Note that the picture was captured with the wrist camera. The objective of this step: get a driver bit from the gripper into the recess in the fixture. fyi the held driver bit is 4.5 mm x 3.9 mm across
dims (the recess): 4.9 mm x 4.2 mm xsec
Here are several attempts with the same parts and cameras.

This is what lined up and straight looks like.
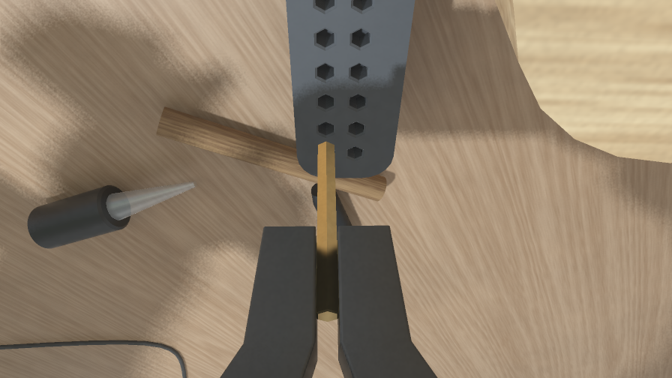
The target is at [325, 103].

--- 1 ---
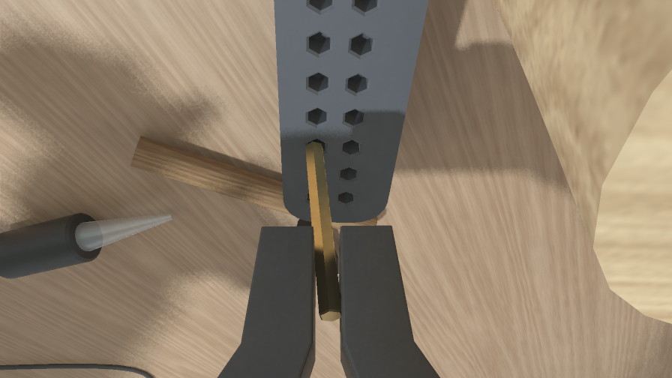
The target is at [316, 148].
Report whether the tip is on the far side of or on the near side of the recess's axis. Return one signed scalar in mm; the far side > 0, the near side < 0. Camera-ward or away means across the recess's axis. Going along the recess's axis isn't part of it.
-1
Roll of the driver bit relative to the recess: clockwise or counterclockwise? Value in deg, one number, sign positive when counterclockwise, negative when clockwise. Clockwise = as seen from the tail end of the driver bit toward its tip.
11
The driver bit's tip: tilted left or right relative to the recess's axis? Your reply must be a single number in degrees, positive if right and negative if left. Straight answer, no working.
-5
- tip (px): [314, 147]
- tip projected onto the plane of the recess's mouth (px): [314, 144]
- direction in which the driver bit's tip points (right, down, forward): [-0.10, -0.73, 0.67]

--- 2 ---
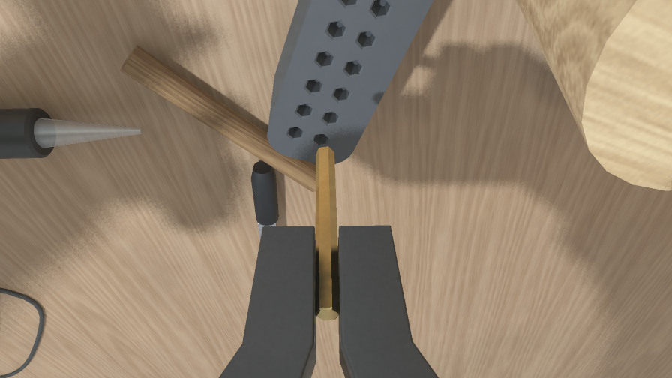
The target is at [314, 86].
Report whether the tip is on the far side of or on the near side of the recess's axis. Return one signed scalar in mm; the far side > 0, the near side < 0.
-2
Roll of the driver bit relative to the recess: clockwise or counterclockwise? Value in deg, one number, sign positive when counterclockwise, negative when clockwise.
-1
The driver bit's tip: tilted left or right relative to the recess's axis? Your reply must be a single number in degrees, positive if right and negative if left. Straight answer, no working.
0
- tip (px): [325, 152]
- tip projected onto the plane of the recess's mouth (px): [324, 82]
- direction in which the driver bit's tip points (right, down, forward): [-0.03, -0.70, 0.71]
